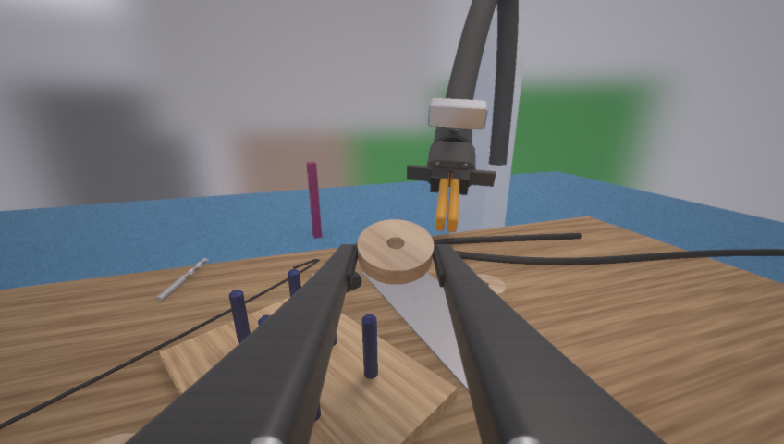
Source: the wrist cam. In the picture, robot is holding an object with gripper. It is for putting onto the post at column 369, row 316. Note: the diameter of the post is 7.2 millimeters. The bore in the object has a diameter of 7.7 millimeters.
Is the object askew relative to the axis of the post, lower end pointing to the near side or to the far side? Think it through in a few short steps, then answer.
Lower end at (395, 257)
10 mm back along its center line: (395, 239)
If it were straight, that would be at (395, 235)
The difference has a component of 2.9 px to the near side
At about 0.86 px/mm, that's 2.9 / 0.86 = 3.4 mm
Its back end leans asin(3.4 / 10) = 20° that way, so its lower end points to the far side
=> far side

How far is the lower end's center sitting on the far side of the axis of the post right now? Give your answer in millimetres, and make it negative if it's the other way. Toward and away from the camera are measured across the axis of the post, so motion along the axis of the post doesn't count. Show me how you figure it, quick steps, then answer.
Lower end at (395, 257), post at (369, 316)
Gap along the axis ≈ 31.4 mm
Pushed straight on, it lands at (395, 318)
Its miss has a component of 2.4 px to the near side
Scale that way ≈ 1.24 px/mm
Offset = 2.4 / 1.24 = 1.9 mm
=> -1.9

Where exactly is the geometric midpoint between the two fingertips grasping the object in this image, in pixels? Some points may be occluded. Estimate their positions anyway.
(395, 248)

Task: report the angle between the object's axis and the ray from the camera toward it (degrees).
46

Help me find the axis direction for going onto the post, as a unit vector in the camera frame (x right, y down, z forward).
[0.00, 0.94, 0.34]

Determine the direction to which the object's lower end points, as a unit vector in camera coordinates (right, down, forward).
[-0.03, 0.77, 0.64]
